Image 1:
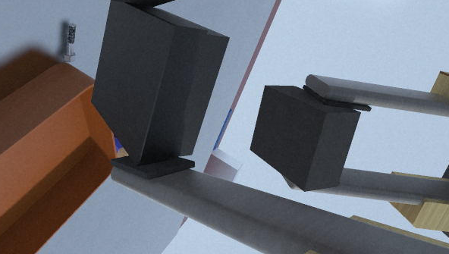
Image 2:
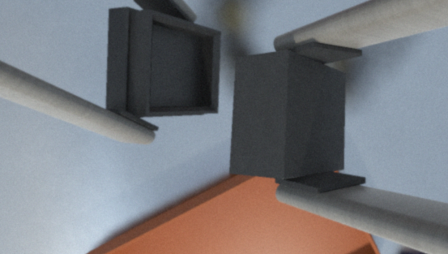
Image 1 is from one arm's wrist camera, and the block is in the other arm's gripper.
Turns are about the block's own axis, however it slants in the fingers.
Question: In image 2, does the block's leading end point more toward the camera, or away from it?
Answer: away
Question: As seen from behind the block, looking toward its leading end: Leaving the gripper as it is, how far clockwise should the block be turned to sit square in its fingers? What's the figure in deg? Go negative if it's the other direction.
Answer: -5
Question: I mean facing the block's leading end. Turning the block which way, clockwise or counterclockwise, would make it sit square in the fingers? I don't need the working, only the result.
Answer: clockwise
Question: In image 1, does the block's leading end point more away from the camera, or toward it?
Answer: toward
